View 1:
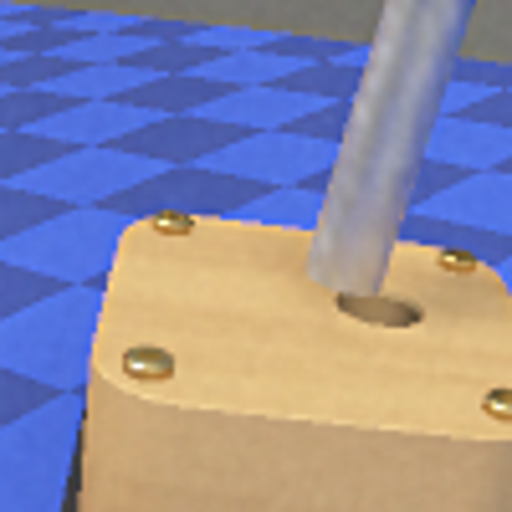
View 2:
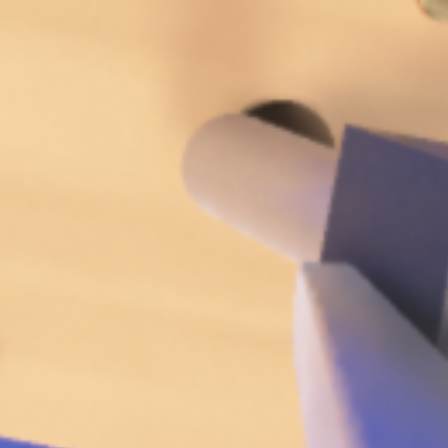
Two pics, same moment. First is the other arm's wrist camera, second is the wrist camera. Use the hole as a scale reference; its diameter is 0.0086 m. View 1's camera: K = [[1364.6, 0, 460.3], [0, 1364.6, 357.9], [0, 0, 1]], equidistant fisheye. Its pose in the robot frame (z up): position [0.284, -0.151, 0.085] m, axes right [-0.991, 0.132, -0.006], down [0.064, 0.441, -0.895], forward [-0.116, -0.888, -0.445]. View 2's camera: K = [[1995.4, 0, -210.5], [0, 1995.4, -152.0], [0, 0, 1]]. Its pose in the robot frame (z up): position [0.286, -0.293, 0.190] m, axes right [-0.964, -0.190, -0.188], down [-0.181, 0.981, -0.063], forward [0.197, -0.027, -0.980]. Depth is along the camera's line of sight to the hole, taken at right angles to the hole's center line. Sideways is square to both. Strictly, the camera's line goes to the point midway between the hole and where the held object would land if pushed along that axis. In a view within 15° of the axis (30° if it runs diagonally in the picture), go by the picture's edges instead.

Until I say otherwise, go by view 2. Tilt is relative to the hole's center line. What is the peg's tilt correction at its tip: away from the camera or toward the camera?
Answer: The tip needs 7° away from the camera.
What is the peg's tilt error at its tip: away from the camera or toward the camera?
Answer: The tip is off by 7° toward the camera.
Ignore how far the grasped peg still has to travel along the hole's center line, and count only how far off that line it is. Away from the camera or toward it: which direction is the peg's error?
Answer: Toward the camera.
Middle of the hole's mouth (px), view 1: [380, 307]
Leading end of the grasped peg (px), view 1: [342, 277]
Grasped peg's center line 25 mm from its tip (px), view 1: [415, 48]
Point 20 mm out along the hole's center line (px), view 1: [415, 125]
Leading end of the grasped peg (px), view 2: [232, 166]
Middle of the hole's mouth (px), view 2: [283, 154]
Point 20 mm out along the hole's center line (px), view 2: [357, 191]
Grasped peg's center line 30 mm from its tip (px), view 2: [397, 245]
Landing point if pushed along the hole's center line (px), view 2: [222, 160]
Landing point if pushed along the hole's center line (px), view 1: [337, 307]
